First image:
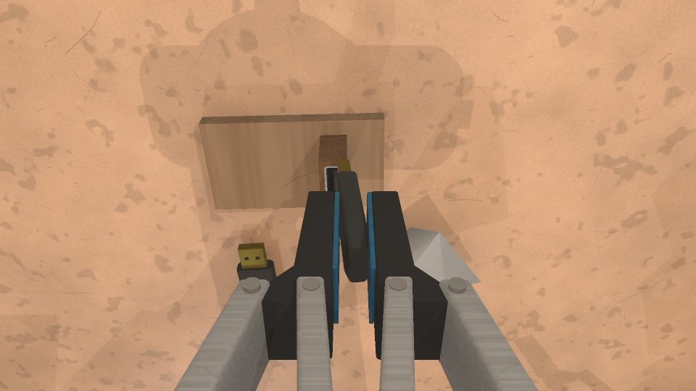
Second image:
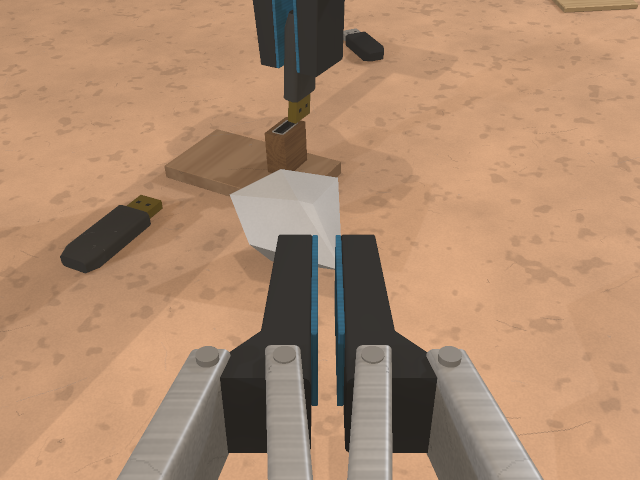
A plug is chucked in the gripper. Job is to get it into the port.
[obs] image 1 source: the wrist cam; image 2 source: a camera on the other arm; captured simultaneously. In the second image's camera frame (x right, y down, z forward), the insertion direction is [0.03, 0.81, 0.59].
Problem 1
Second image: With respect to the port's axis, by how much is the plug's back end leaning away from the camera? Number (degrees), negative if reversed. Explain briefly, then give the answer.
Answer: If it were straight, the plug would be seen about 63° from end-on
It's seen about 60° from end-on
Its back end leans 63 - 60 = 3° nearer to the camera, so its tip points further from the camera
Answer: -3

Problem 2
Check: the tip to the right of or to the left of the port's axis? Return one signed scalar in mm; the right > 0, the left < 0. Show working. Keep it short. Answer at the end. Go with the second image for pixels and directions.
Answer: Tip at (298, 117), port at (285, 127)
Gap along the axis ≈ 3.2 mm
Pushed straight in, it lands at (299, 123)
Its miss has a component of 14.3 px to the right
Scale that way ≈ 2.16 px/mm
Offset = 14.3 / 2.16 = 6.6 mm
Answer: +6.6

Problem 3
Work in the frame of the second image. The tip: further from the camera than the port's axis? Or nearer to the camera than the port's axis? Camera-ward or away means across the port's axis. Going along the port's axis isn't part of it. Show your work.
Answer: The second image: tip at (298, 117), port at (285, 127)
The first image: tip at (343, 173), port at (333, 181)
Let g be the gap along the axis, d the offset away from the second image's camera, and s the offset to the right in the second image
s ≈ 6.6 mm
In the second image it looks 4.1 mm out along the axis: 0.89 g + 0.46 d - 0.01 s = 4.1
In the first image it looks -3.4 mm out along the axis: 0.55 g - 0.66 d - 0.51 s = -3.4
Solving: g = 3.3 mm, d = 2.8 mm
Answer: Further

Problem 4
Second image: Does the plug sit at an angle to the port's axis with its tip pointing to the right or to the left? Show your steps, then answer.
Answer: Tip at (298, 117)
20 mm back along its center line: (300, 77)
If it were straight, that would be at (296, 76)
The difference has a component of 3.3 px to the right
At about 2.24 px/mm, that's 3.3 / 2.24 = 1.5 mm
Its back end leans asin(1.5 / 20) = 4° that way, so its tip points to the left
Answer: Left

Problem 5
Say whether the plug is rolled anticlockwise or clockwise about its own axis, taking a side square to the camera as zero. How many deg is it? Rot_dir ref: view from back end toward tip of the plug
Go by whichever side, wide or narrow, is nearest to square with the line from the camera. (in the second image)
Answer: Clockwise, 32°
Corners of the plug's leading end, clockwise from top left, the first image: (337, 159), (349, 159), (349, 186), (337, 186)
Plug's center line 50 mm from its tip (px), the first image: (357, 262)
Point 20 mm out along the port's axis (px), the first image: (332, 212)
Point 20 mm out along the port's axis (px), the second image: (282, 86)
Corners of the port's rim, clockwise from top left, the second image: (273, 131), (287, 120), (296, 122), (282, 134)
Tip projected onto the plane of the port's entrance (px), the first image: (343, 168)
